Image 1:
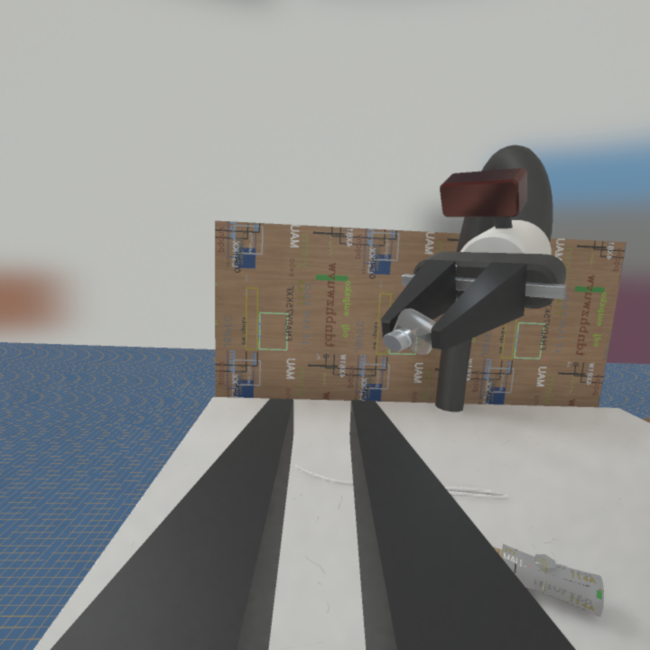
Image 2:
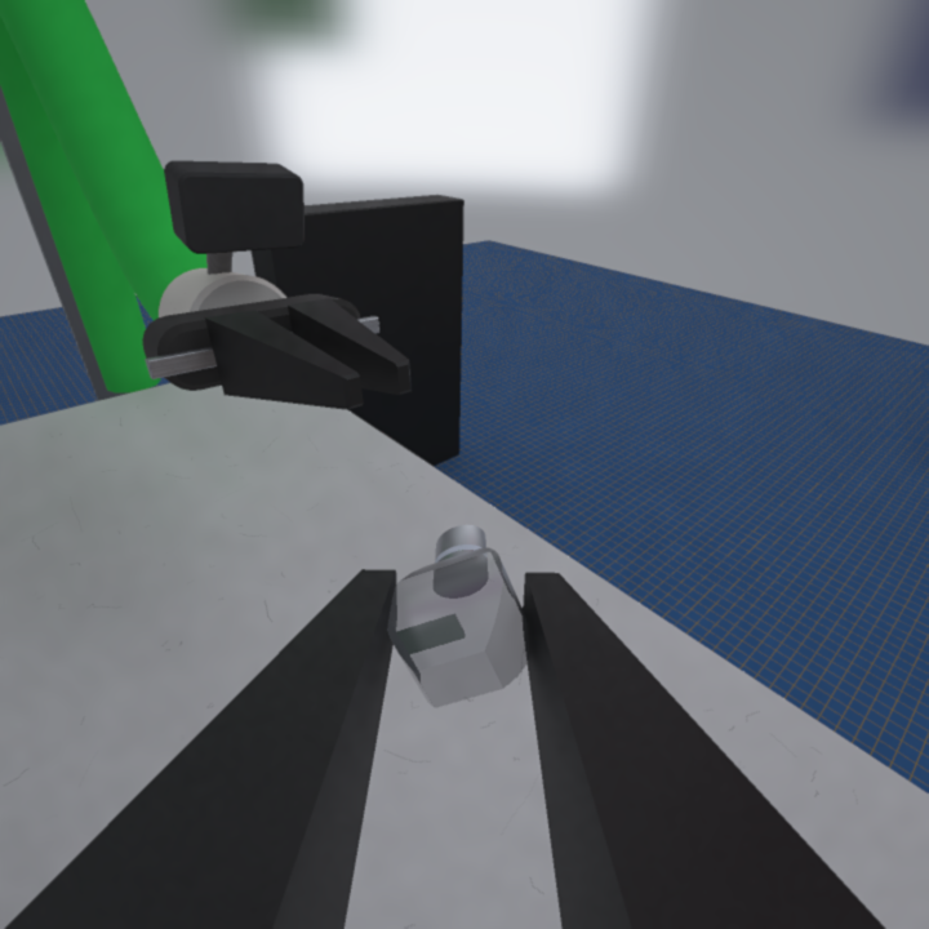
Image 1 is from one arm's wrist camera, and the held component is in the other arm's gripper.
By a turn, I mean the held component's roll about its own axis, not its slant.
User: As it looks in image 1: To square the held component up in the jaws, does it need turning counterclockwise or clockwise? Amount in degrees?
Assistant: Counterclockwise, 22.5°

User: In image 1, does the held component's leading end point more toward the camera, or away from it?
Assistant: Toward
